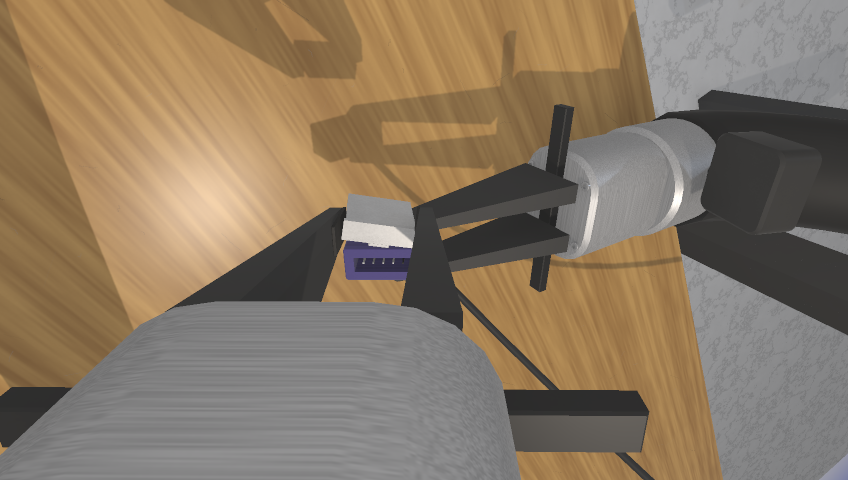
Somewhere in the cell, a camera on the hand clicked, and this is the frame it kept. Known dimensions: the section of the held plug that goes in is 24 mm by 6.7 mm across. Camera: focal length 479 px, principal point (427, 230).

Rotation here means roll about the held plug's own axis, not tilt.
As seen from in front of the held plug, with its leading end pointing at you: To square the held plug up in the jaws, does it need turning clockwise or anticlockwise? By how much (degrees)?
12 deg clockwise

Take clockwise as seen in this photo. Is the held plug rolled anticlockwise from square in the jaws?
no

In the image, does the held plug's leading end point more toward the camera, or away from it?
away
